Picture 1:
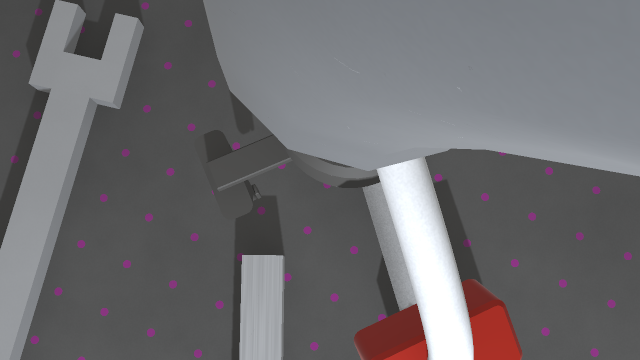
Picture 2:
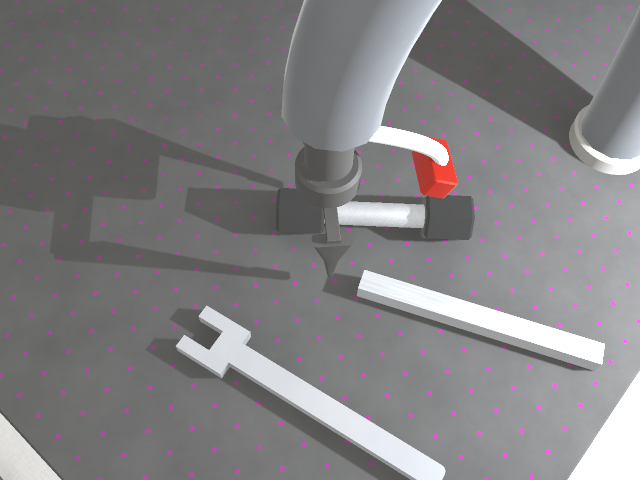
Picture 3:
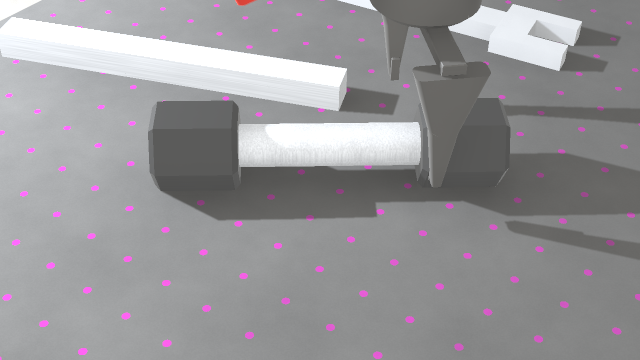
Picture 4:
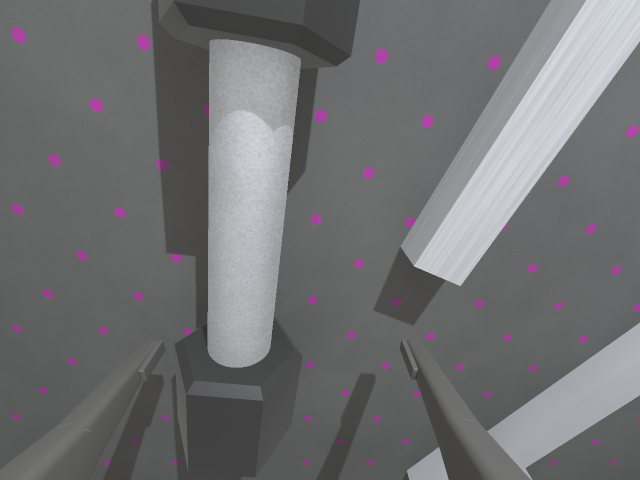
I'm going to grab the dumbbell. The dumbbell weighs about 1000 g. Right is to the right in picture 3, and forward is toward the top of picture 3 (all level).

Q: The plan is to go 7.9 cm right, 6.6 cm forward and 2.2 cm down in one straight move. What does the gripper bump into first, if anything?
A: The dumbbell
